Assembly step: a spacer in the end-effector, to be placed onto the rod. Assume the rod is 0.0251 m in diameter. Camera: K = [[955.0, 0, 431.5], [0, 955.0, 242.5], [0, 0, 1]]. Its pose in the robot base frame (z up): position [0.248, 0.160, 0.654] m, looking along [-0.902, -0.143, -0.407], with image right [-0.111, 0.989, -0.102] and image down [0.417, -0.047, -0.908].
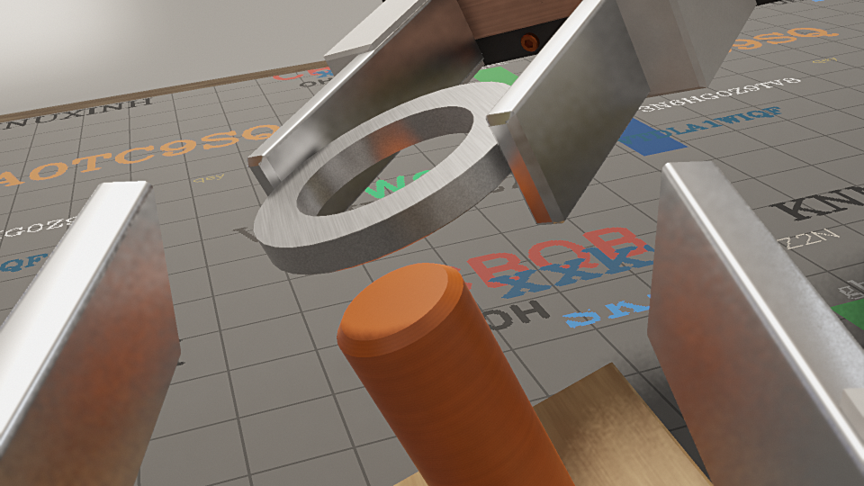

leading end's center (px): [398, 185]
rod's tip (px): [394, 300]
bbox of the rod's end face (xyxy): [341, 262, 447, 340]
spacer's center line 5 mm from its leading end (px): [386, 163]
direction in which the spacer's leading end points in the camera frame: [0.44, 0.80, 0.41]
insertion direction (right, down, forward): [0.43, 0.79, 0.44]
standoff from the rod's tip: 11 mm
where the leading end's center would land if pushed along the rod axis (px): [423, 231]

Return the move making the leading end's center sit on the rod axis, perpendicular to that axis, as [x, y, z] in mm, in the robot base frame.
[21.2, -3.1, -3.8]

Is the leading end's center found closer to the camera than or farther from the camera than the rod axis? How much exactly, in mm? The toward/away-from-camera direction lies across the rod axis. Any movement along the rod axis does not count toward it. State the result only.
farther, 19 mm

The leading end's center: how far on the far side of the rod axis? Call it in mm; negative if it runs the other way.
+19

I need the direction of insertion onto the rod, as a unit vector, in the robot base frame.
[-0.12, 0.33, -0.94]

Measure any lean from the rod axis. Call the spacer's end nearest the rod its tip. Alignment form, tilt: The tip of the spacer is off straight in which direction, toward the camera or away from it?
The tip is off straight by 2° toward the camera.
